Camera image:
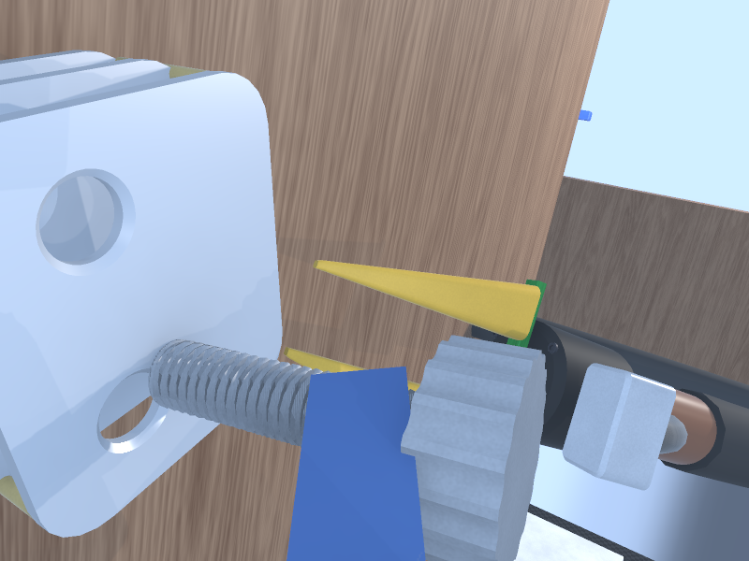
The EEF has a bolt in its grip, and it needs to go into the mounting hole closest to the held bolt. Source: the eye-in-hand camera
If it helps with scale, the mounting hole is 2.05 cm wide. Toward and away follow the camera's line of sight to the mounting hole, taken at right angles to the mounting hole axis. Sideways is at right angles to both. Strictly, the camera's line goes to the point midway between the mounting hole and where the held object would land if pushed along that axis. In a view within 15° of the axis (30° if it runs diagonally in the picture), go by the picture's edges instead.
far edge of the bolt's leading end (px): (191, 382)
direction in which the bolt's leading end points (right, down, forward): [-0.89, -0.12, 0.43]
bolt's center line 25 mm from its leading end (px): (243, 390)
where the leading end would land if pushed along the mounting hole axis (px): (169, 370)
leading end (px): (173, 372)
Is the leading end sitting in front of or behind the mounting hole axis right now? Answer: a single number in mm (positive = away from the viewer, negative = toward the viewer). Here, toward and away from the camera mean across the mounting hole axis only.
2.6
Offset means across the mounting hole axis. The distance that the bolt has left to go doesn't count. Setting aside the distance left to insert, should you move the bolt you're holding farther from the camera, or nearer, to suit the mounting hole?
Nearer
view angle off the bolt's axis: 48 deg
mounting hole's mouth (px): (136, 410)
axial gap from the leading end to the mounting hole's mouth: 1.6 mm
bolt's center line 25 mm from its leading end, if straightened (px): (239, 405)
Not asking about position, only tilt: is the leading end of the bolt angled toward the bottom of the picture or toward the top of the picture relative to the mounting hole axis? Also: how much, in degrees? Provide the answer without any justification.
8 deg down
